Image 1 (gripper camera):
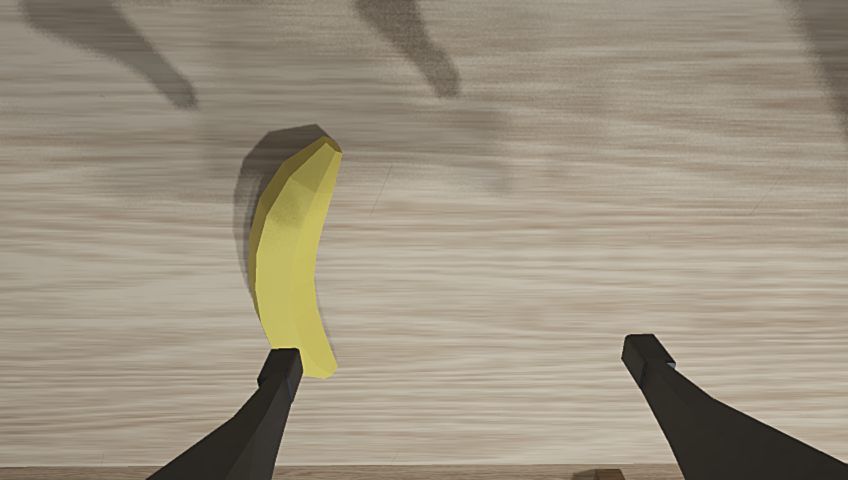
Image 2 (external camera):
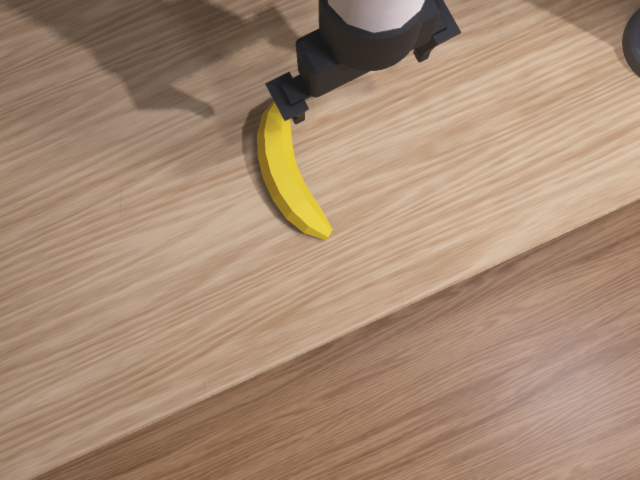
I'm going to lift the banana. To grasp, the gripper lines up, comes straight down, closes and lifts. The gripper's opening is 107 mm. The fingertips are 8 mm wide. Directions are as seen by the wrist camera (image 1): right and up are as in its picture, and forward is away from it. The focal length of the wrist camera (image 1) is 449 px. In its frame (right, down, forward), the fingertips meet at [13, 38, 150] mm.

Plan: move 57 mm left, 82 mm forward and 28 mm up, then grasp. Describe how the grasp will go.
It slips out of the fingers as they lift.

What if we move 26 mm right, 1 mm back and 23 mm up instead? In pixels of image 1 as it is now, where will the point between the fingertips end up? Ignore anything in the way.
[539, 285]

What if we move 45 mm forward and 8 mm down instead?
[453, 346]
